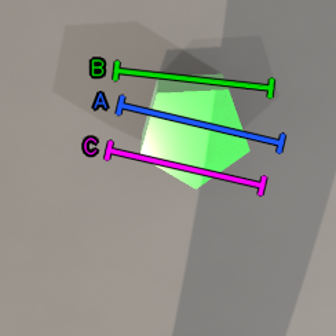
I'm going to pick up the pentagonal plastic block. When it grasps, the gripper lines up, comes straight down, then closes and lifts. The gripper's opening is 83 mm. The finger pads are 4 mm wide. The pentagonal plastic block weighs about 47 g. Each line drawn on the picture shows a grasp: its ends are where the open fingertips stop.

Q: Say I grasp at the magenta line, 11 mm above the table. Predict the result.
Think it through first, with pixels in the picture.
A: Open fingertips: (108, 150) and (262, 185)
Way in: clear.
The fingers overlap it by 17 mm from their tips.
They only catch its edge, so the first finger pushes it aside.
Answer: A finger catches its edge, and pushes it aside.
